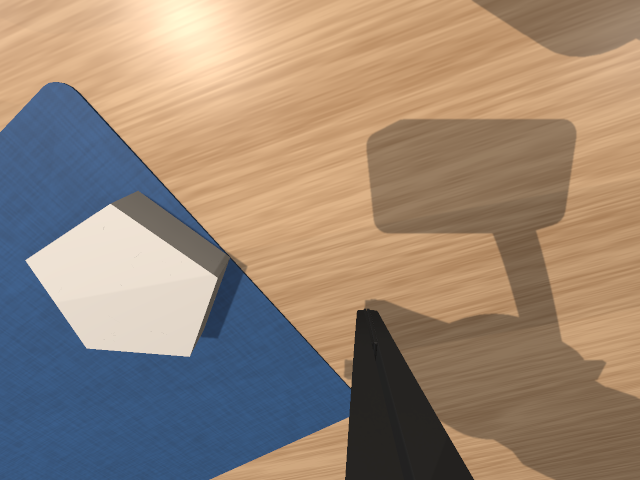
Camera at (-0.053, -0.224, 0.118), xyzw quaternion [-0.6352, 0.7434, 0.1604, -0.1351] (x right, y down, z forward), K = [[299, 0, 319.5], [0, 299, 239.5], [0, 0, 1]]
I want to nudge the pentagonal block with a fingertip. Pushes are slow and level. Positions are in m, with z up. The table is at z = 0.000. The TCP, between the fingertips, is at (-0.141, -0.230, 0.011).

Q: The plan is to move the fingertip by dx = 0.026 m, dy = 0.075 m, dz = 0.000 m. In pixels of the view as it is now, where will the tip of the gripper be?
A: (185, 292)

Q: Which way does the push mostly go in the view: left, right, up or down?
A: left

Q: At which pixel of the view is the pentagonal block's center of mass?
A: (139, 282)

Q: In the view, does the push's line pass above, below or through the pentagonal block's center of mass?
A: Through it

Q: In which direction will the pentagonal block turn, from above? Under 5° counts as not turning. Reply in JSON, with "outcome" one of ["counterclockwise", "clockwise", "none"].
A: {"outcome": "none"}
